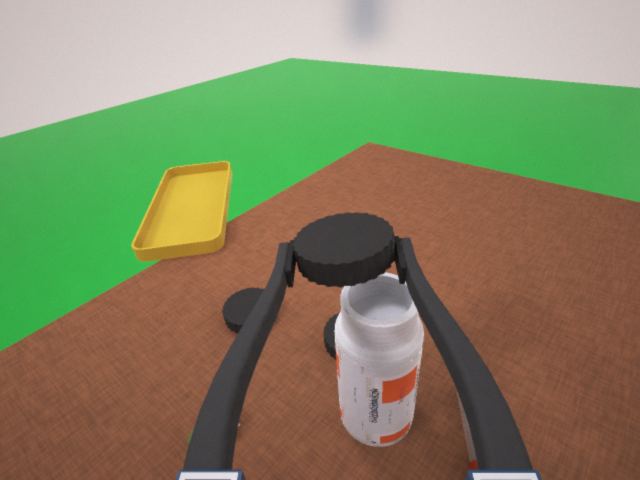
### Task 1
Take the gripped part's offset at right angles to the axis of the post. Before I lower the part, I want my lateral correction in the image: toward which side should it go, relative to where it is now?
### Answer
The right.

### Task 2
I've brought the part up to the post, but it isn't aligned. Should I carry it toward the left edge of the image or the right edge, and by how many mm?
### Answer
The right edge, 17.0 mm

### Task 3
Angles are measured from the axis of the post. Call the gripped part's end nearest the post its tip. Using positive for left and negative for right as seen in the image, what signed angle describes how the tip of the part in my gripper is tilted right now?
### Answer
-6°

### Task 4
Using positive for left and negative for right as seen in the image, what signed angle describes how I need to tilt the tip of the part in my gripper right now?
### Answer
6°

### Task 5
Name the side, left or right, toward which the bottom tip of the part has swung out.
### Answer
right

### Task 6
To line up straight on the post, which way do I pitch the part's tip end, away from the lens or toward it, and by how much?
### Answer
Away from the lens, 5°

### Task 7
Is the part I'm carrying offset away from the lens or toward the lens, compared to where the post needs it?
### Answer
It's offset toward the lens.
